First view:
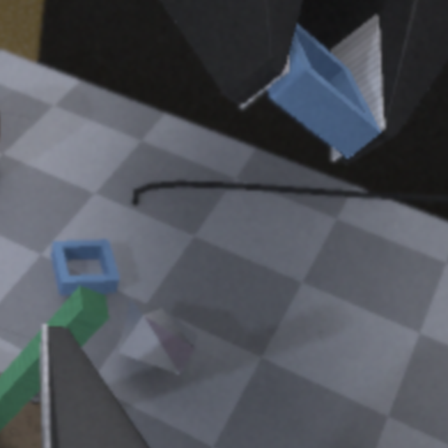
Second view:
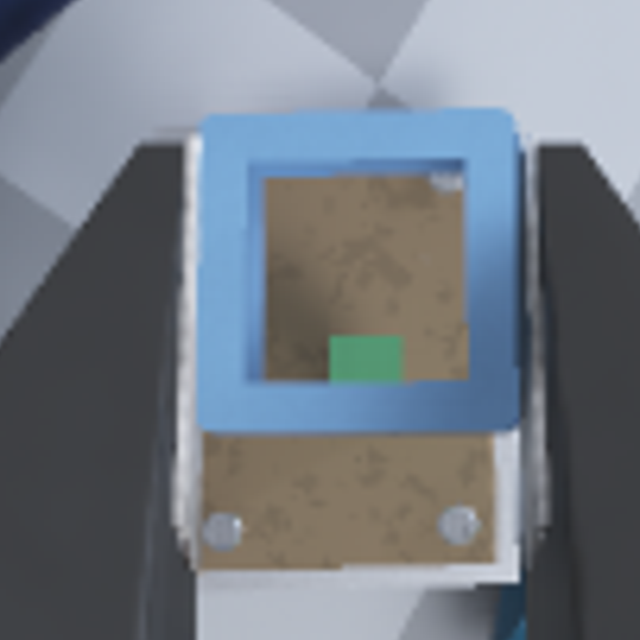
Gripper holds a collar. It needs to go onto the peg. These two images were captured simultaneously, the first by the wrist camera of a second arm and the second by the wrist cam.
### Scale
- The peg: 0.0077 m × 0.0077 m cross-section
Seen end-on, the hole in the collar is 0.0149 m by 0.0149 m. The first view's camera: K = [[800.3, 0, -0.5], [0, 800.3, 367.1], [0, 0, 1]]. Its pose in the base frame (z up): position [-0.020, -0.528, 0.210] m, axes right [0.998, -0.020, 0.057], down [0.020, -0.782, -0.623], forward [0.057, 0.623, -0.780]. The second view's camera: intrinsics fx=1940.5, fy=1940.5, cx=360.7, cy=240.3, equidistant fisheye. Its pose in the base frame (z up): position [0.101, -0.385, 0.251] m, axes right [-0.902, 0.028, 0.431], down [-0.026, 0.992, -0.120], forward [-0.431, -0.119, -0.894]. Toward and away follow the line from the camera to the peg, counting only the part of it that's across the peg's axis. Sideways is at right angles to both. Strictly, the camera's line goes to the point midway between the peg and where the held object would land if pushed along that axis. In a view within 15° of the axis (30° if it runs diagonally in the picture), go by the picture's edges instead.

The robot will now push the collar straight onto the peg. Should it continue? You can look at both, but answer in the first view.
Not yet. Tilt the collar's back end 6 degrees left and 4 degrees to the near side, pivoting on its leading end. Shift the collar 2.6 mm to the far side. Then guide it straight on.
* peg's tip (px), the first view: [94, 301]
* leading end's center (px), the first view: [296, 96]
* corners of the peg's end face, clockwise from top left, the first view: [79, 285], [105, 295], [109, 318], [82, 308]
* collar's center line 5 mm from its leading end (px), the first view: [319, 76]
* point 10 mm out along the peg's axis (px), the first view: [118, 275]
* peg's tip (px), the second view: [366, 372]
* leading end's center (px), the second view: [367, 280]
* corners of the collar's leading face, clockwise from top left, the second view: [217, 132], [519, 125], [522, 433], [215, 434]
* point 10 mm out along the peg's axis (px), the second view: [366, 367]
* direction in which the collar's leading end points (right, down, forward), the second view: [0.12, 0.12, 0.99]
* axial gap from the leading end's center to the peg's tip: 65.8 mm
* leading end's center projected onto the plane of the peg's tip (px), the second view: [365, 342]
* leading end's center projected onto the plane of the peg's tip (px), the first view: [95, 311]
